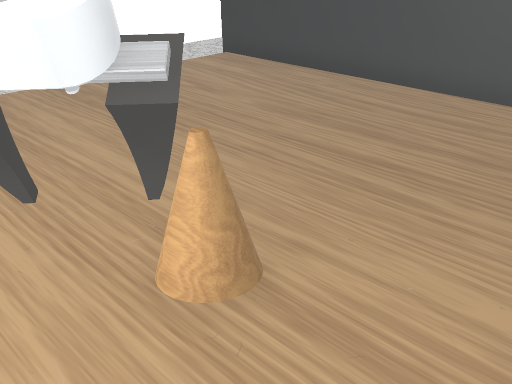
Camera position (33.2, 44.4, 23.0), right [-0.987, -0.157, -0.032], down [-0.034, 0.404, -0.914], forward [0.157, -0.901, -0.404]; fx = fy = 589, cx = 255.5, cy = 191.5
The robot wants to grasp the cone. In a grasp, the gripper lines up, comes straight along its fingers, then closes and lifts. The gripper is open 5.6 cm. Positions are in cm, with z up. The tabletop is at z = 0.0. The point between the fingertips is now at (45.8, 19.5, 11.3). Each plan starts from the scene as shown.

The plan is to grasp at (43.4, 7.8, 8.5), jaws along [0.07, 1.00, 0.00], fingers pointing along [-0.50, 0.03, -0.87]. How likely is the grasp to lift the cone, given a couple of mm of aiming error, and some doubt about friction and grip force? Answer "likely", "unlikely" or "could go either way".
likely

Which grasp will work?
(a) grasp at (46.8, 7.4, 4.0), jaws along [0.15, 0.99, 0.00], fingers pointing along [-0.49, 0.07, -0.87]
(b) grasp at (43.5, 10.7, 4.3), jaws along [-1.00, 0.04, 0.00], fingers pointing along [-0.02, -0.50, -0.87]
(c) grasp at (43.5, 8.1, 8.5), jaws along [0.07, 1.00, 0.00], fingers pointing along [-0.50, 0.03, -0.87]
(c)

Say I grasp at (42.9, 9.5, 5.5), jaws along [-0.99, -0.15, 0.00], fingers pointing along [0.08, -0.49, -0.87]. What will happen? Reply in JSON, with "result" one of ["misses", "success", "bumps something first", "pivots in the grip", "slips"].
{"result": "slips"}

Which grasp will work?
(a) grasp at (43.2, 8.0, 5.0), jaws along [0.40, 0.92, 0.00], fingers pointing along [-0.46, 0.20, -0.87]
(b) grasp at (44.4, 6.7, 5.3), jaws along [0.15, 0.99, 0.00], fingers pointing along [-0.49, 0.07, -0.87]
(a)

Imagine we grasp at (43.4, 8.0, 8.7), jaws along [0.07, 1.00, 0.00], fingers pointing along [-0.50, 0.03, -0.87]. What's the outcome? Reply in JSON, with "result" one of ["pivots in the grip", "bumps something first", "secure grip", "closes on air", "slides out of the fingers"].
{"result": "secure grip"}

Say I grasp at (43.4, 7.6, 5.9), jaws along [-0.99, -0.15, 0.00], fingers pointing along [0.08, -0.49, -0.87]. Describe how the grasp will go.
It's held firmly, and lifts cleanly.

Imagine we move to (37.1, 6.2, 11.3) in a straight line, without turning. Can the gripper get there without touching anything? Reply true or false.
true

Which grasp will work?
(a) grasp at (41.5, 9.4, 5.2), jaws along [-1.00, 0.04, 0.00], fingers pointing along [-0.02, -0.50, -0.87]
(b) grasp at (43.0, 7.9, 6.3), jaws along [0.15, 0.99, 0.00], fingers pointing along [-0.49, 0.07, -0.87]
(b)
